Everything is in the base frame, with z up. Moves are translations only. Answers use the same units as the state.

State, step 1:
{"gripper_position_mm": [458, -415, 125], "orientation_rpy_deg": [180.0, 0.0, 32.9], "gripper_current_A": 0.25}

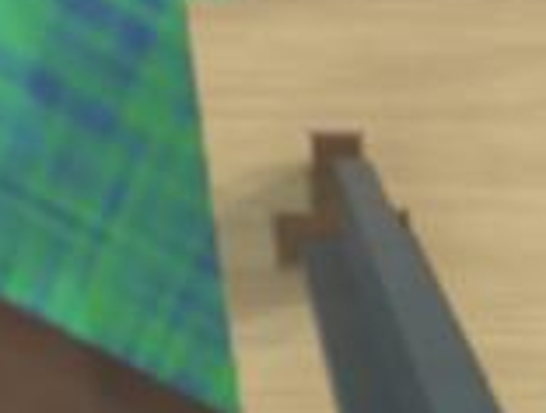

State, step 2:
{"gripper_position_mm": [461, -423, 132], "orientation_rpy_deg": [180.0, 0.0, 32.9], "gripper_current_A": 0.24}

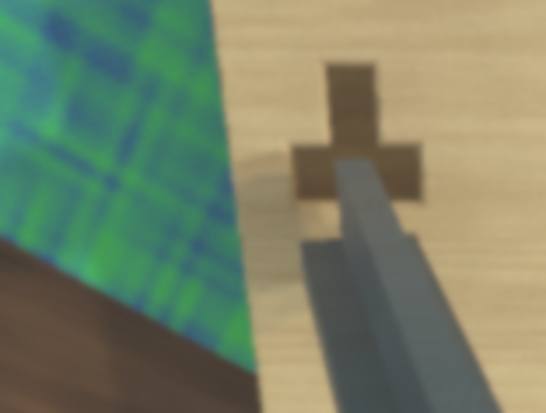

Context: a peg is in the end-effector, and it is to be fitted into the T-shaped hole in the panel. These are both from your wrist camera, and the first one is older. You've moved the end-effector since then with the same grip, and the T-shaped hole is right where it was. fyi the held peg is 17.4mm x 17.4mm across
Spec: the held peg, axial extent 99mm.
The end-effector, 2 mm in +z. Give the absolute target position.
[461, -423, 134]
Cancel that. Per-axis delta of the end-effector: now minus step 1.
[3, -8, 7]
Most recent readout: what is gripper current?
0.24 A
